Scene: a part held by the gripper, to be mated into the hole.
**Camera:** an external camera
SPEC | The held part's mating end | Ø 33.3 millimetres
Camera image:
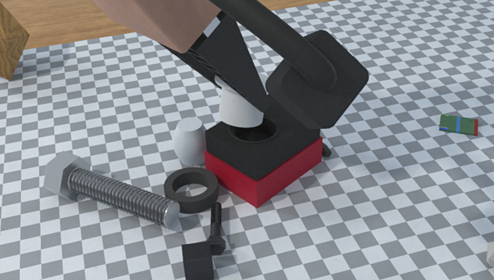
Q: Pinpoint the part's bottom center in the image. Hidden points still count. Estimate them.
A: [240, 118]
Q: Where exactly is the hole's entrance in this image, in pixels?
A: [254, 126]
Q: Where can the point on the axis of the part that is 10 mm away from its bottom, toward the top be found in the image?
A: [242, 105]
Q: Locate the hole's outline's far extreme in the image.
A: [253, 114]
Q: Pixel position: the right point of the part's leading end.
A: [262, 120]
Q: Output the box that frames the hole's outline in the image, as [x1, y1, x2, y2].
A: [232, 114, 276, 139]
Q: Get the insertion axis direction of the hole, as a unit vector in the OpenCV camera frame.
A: [0.03, 0.81, 0.59]
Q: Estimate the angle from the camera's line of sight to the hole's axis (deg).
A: 55
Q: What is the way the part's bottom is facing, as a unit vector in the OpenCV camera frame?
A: [-0.13, 0.90, 0.42]
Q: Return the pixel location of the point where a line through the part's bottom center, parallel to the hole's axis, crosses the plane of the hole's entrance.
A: [241, 130]
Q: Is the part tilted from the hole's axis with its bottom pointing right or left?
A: left
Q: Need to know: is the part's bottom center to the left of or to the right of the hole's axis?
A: left
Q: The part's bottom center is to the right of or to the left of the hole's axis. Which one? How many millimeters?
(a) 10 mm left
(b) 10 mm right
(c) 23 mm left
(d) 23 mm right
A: a
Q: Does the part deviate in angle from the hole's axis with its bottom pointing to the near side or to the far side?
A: near side
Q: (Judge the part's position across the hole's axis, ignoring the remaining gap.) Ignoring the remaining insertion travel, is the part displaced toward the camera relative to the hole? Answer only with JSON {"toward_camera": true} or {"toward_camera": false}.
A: {"toward_camera": true}
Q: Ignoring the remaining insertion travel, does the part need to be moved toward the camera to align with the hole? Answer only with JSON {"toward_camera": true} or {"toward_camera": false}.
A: {"toward_camera": false}
